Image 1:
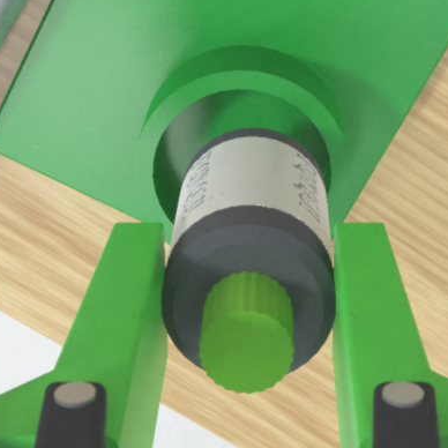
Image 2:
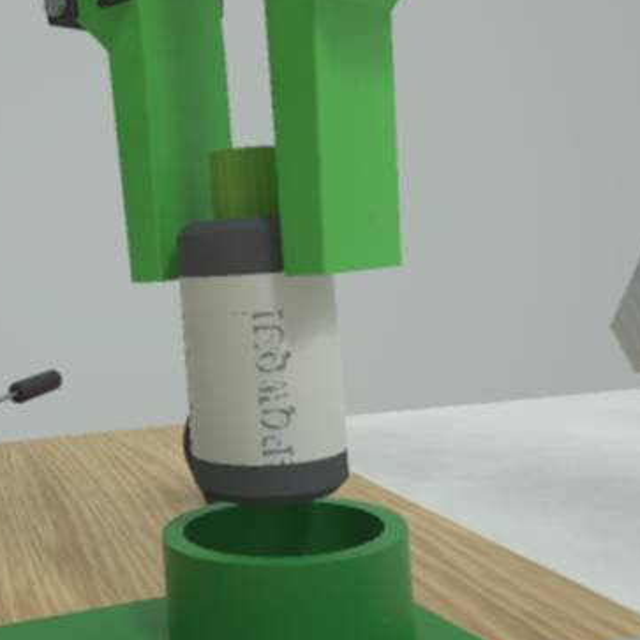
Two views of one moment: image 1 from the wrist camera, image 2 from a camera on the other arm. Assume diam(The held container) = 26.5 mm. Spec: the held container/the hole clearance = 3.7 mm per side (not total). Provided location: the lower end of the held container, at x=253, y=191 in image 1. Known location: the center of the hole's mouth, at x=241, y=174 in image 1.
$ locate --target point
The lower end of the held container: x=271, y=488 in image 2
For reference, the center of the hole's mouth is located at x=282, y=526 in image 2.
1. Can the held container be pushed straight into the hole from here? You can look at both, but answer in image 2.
Yes. It's lined up and straight, so guide it straight in.

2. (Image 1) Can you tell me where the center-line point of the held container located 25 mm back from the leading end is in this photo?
x=251, y=249

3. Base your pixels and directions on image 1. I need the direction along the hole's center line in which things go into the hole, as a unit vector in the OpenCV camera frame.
[0.00, -0.33, 0.94]

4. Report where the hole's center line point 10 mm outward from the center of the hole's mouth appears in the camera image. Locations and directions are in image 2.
x=277, y=467

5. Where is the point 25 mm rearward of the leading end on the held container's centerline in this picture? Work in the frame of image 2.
x=260, y=343

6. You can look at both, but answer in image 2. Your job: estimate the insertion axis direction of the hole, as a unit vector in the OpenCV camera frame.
[0.07, 1.00, -0.04]

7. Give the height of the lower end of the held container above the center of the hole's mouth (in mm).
6

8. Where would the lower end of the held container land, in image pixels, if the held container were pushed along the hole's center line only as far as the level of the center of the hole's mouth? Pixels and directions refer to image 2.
x=274, y=522

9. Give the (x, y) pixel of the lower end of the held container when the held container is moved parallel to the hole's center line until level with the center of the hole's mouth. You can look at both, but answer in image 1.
x=254, y=179

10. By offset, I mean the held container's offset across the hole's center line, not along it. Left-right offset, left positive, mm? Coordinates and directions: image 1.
-2 mm

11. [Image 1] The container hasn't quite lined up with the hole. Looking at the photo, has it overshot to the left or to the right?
It has overshot to the right.
